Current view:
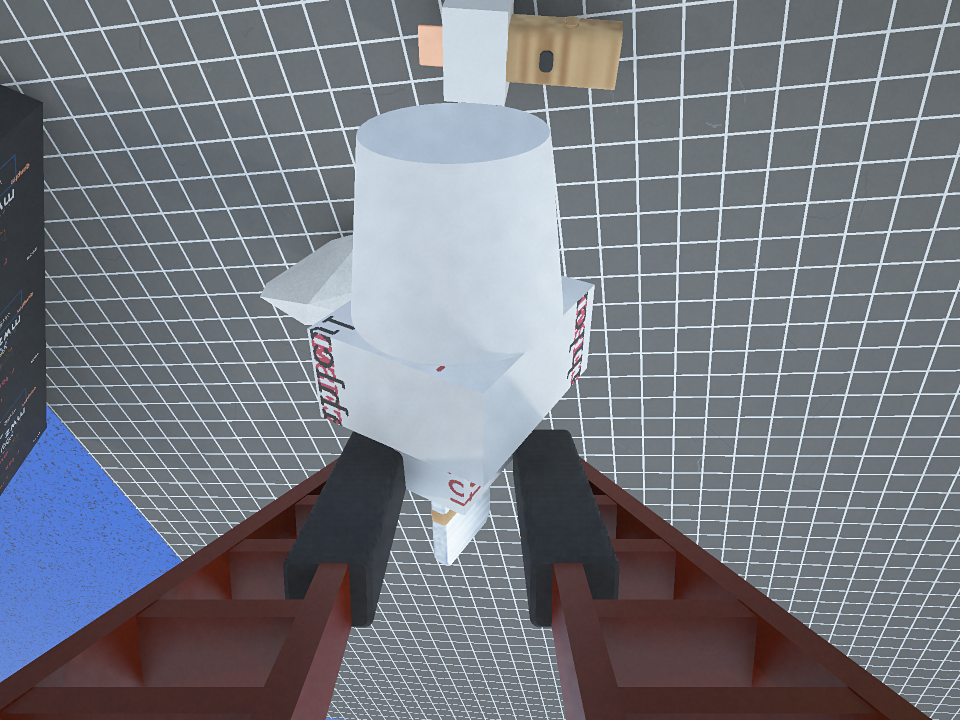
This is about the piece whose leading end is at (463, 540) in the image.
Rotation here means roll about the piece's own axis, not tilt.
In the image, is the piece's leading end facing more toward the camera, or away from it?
Away
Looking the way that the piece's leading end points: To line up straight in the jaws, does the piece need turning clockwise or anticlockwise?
Anticlockwise
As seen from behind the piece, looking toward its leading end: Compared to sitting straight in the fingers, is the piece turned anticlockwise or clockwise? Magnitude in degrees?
Clockwise, 32°
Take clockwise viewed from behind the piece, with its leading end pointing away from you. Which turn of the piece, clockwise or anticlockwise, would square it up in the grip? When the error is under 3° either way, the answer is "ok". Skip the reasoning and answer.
Anticlockwise
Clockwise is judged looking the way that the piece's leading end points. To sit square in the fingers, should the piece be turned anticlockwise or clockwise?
Anticlockwise
